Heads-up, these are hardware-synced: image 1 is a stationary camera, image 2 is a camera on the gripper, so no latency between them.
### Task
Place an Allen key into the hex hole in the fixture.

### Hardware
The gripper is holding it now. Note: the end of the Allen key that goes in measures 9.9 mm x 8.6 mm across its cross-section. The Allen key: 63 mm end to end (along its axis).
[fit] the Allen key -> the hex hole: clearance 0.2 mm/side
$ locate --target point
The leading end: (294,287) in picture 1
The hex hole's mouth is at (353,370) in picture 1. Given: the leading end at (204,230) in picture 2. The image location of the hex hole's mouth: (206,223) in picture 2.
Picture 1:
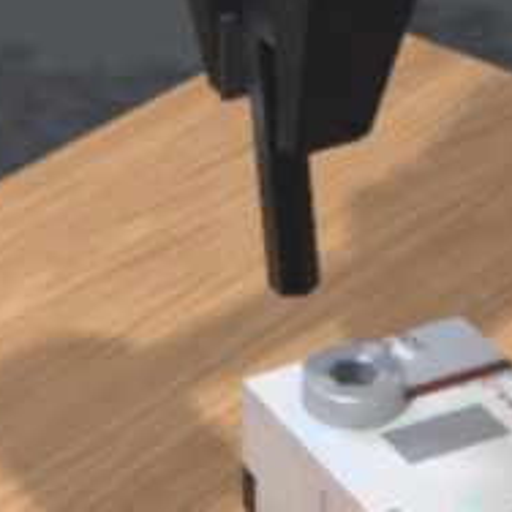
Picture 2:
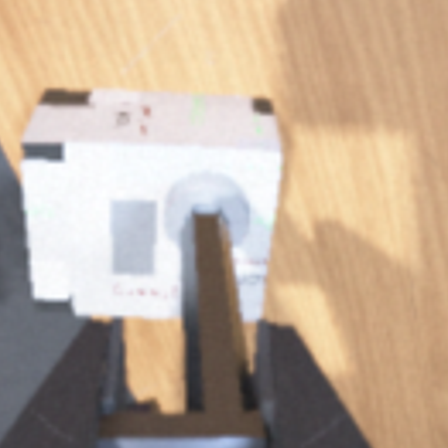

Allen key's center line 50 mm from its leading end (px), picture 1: (272,50)
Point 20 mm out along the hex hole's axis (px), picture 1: (355,282)
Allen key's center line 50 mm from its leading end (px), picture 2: (220,407)
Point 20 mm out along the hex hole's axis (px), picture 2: (206,276)
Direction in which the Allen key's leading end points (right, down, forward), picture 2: [-0.04, -0.55, 0.83]
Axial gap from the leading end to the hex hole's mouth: 23.6 mm
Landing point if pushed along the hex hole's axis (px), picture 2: (205,169)
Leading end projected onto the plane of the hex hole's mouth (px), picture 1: (293,392)

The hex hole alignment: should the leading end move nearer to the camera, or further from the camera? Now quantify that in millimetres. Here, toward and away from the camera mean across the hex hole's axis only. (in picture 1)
Further, 8.1 mm

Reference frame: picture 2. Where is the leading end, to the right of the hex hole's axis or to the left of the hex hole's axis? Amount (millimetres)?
Left, 0.4 mm

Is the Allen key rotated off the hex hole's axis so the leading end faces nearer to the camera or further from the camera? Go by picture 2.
Further

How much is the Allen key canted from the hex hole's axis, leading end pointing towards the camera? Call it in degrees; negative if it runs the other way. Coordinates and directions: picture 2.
-4
